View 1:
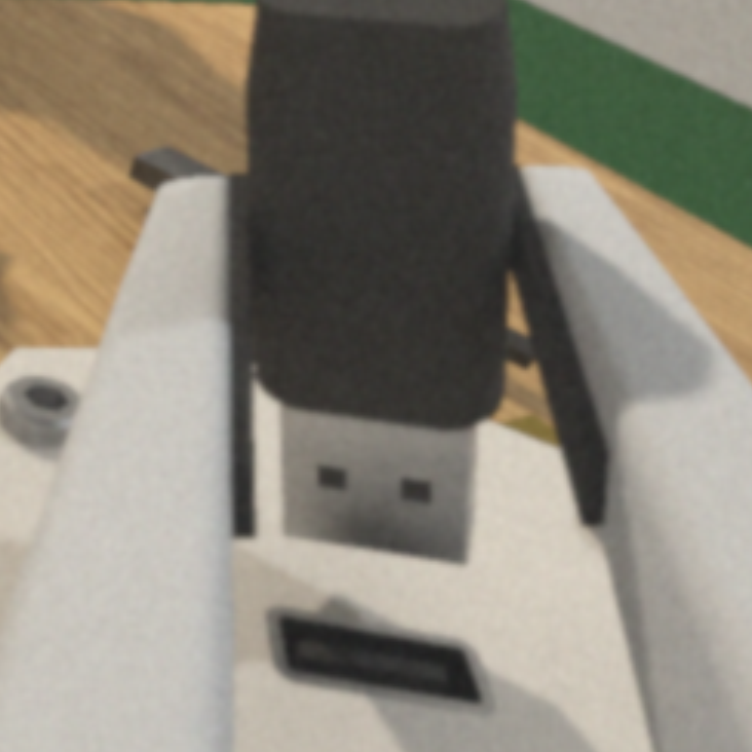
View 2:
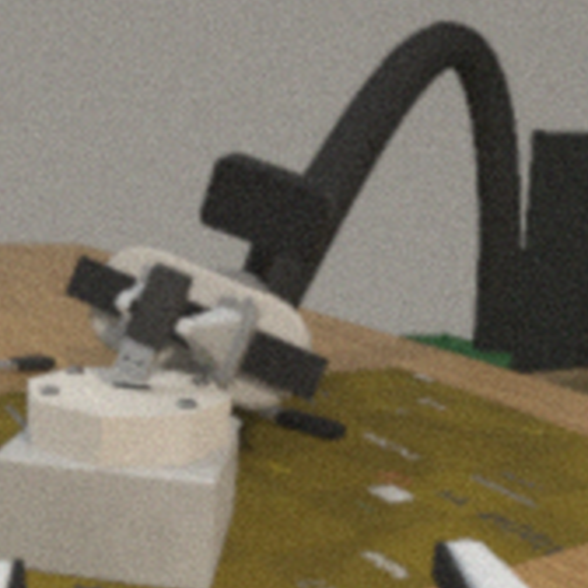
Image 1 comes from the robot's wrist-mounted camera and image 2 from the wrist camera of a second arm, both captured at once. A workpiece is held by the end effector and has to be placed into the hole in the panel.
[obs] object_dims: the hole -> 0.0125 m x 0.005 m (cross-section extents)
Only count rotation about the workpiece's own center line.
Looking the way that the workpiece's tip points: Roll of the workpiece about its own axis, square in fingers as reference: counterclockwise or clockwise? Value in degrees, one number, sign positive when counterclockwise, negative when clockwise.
-14.2
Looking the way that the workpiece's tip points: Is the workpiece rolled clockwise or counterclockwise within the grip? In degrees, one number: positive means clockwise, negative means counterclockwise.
+14.2
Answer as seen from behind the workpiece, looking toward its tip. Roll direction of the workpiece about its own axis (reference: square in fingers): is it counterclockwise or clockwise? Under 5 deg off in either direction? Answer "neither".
clockwise
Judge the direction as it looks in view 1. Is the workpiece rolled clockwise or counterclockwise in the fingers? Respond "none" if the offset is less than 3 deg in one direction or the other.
clockwise
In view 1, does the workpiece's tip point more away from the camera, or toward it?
away
